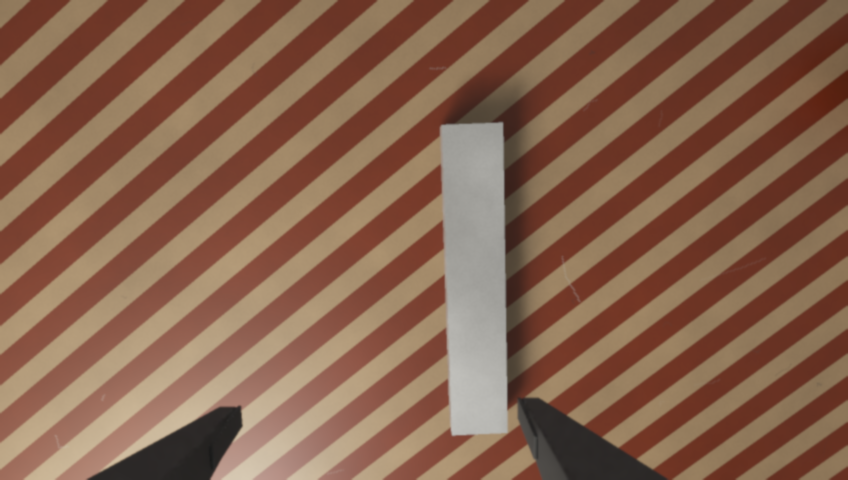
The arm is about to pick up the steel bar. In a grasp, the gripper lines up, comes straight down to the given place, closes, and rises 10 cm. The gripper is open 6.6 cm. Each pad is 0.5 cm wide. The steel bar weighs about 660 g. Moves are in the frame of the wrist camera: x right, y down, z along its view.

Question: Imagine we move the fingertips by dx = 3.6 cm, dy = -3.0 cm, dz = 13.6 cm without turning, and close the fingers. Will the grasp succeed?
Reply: Yes
